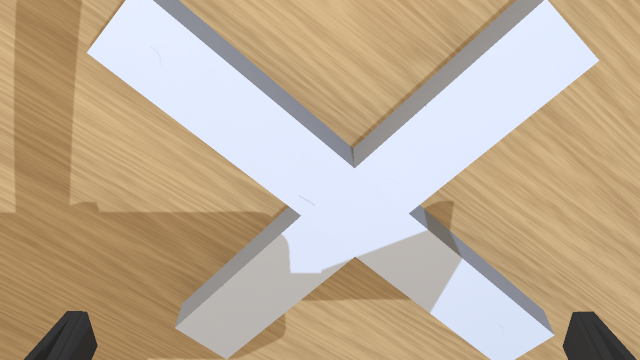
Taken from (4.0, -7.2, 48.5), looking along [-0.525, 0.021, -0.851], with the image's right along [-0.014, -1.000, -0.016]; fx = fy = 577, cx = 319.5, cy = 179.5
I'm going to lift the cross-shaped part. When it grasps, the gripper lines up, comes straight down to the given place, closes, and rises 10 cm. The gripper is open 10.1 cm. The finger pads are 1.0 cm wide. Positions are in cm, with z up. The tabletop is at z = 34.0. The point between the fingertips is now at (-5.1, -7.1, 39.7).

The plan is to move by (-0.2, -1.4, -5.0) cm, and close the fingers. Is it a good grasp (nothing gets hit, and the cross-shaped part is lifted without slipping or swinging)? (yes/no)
yes

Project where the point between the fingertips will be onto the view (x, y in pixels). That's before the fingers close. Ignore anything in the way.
(376, 203)

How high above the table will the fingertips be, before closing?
0.6 cm

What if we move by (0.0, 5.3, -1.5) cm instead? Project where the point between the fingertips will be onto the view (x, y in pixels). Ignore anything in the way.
(103, 281)

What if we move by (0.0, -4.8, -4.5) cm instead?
(500, 208)
